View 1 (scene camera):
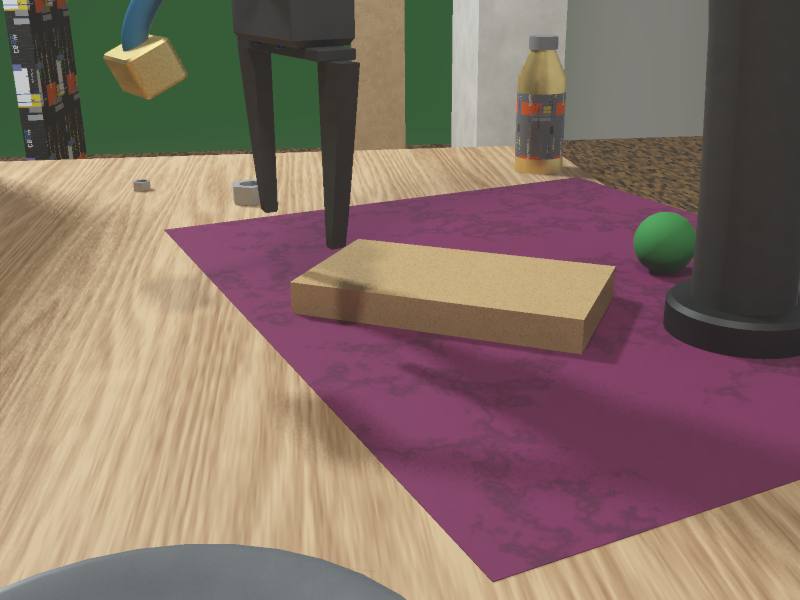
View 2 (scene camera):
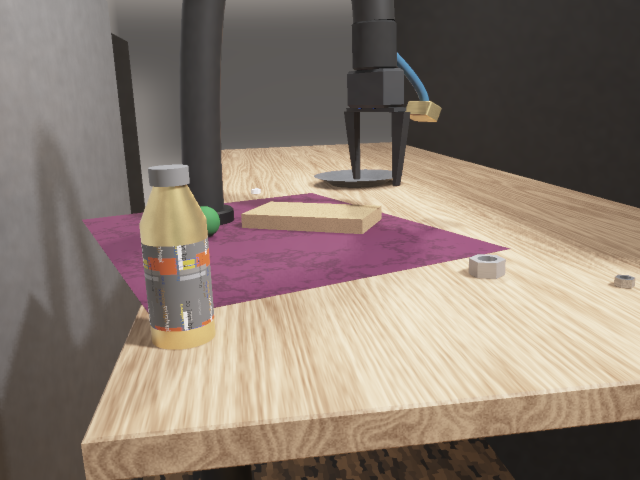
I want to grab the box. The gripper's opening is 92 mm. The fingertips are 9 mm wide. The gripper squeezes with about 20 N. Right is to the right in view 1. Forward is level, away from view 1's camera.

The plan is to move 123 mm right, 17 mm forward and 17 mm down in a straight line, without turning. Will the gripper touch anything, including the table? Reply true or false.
false
